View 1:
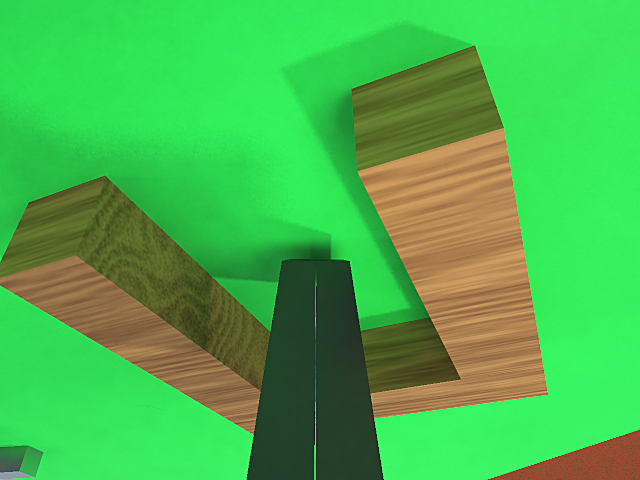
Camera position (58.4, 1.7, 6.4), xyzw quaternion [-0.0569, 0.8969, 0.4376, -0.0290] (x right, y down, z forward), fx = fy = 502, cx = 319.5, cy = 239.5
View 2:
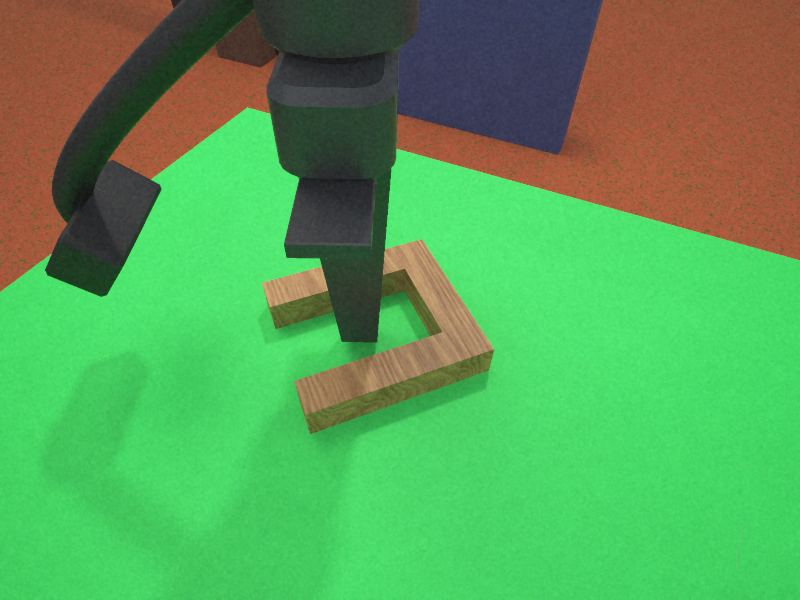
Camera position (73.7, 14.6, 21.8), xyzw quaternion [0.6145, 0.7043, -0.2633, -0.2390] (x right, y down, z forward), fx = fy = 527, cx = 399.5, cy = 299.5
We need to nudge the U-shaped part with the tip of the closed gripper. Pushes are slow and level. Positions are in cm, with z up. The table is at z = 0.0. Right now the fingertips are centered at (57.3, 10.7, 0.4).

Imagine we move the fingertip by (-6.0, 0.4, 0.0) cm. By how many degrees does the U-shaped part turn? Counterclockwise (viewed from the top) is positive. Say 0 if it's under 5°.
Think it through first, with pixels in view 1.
The push goes from (315, 278) to (567, 305).
In view 1, it goes mostly right.
The center of mass is at (336, 326). Projected to the push's height, it's at (336, 309).
The push's line passes above the center of mass.
Pushing right, above the center of mass, turns it clockwise.
Answer: -23
